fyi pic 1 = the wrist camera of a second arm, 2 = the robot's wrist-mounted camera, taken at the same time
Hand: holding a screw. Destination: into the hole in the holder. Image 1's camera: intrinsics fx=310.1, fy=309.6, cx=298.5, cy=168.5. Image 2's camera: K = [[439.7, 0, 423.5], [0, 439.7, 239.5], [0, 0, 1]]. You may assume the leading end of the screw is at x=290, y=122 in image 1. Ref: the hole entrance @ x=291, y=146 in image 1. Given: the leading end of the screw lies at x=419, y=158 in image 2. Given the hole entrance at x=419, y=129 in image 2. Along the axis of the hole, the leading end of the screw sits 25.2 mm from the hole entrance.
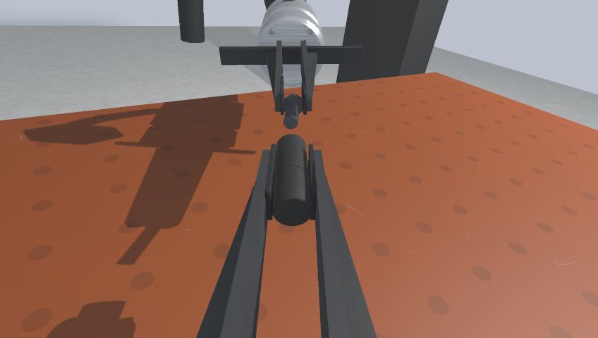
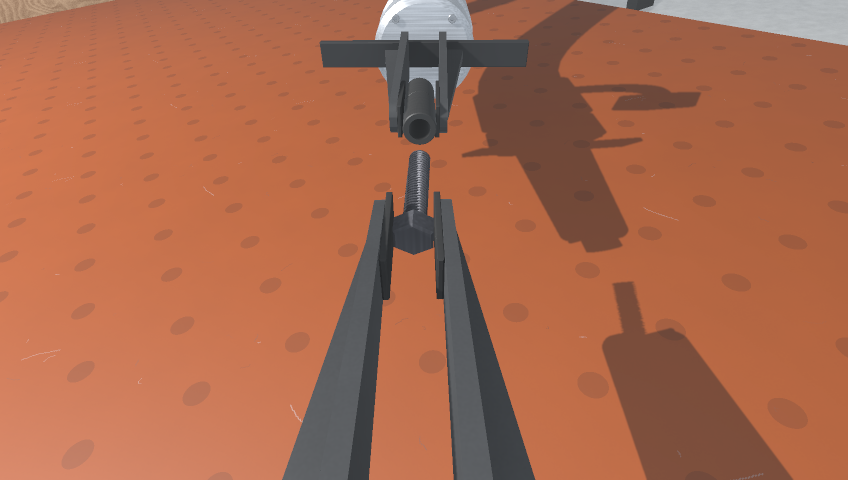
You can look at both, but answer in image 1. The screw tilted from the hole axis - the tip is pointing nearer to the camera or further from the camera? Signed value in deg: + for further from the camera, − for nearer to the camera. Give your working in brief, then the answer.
Tip at x=290, y=122
30 mm back along its center line: x=292, y=108
If it were straight, that would be at x=290, y=100
The difference has a component of 7.5 px further from the camera
At about 1.49 px/mm, that's 7.5 / 1.49 = 5.0 mm
Its rear end leans asin(5.0 / 30) = 10° that way, so its tip points nearer to the camera
Final answer: -10

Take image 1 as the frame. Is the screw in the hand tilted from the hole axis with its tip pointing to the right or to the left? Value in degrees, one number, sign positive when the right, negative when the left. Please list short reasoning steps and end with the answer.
Tip at x=290, y=122
30 mm back along its center line: x=292, y=108
If it were straight, that would be at x=290, y=100
The difference has a component of 2.5 px to the right
At about 1.6 px/mm, that's 2.5 / 1.6 = 1.6 mm
Its rear end leans asin(1.6 / 30) = 3° that way, so its tip points to the left
Final answer: -3
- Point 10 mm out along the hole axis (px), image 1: x=290, y=136
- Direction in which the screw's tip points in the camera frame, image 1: [-0.02, 0.44, -0.90]
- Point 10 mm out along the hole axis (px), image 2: x=419, y=139
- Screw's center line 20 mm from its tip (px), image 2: x=416, y=194
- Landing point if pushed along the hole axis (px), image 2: x=419, y=130
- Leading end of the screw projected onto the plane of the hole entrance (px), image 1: x=291, y=147

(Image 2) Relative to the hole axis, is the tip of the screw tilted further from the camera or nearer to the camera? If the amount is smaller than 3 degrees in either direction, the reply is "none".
Nearer
